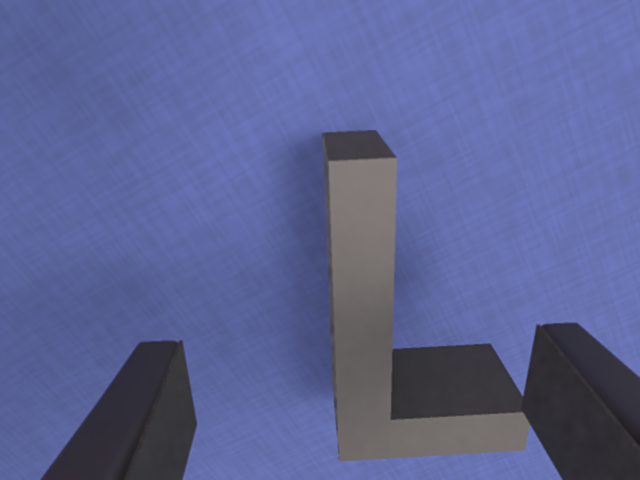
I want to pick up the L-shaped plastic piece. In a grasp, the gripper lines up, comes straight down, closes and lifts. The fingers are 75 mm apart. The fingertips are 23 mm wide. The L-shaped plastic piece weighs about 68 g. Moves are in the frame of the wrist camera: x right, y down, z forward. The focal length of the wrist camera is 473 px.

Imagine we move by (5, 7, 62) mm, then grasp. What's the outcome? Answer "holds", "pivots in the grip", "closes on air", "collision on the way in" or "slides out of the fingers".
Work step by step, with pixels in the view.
Open fingertips: (253, 351) and (466, 341)
Their height above the table: 5 mm
Way in: a finger hits the L-shaped plastic piece at (495, 412).
Answer: collision on the way in
